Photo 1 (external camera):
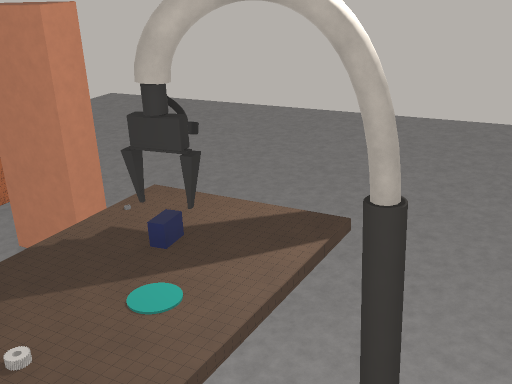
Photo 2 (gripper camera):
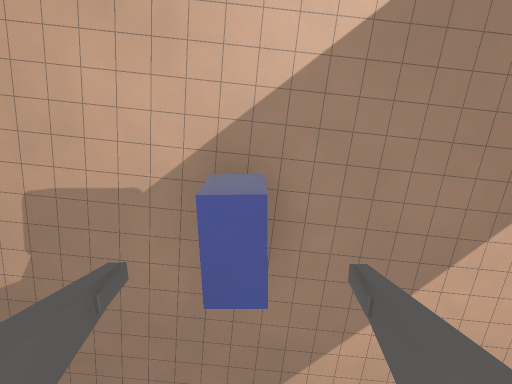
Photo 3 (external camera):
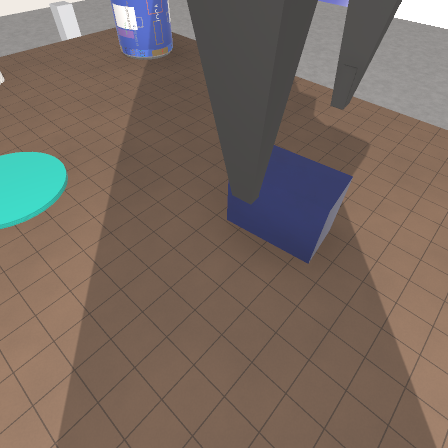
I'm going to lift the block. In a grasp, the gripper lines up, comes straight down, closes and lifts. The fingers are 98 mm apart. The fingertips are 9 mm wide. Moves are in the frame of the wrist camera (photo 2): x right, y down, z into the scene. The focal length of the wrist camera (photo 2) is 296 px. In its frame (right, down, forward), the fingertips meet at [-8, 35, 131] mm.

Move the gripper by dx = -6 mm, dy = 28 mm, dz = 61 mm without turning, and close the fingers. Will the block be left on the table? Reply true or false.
true

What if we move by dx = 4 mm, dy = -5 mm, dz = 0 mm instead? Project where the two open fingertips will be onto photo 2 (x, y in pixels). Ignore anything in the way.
[136, 259] and [356, 261]

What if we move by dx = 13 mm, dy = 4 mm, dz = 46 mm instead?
[183, 257] and [346, 258]

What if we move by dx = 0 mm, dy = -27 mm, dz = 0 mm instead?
[128, 210] and [348, 211]

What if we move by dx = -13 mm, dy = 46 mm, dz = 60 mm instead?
[147, 316] and [298, 317]

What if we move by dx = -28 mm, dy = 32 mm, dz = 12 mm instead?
[80, 328] and [281, 330]

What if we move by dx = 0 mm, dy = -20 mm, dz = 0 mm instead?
[128, 226] and [348, 227]

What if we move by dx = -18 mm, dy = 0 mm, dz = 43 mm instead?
[128, 251] and [294, 252]
